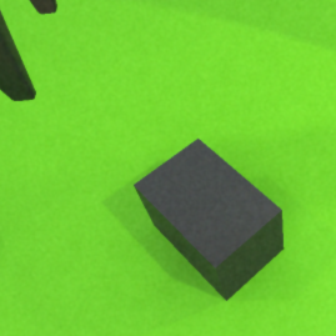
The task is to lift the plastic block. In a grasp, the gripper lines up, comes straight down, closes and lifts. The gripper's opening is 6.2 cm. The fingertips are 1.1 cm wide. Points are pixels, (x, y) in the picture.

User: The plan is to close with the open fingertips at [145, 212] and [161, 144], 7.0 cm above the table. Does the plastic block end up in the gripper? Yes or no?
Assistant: No
